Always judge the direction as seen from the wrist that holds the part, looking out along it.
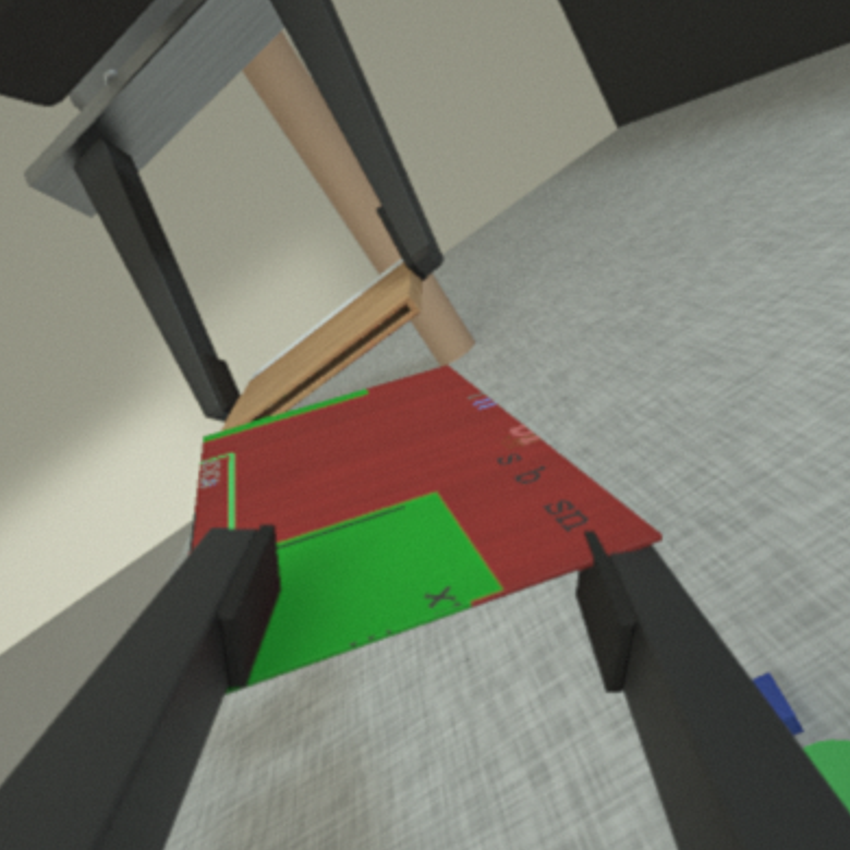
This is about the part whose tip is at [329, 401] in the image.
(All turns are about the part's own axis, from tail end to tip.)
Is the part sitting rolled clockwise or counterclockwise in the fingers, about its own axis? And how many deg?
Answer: Counterclockwise, 14 degrees
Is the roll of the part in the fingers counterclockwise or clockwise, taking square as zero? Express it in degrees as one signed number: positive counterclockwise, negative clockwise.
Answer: +14
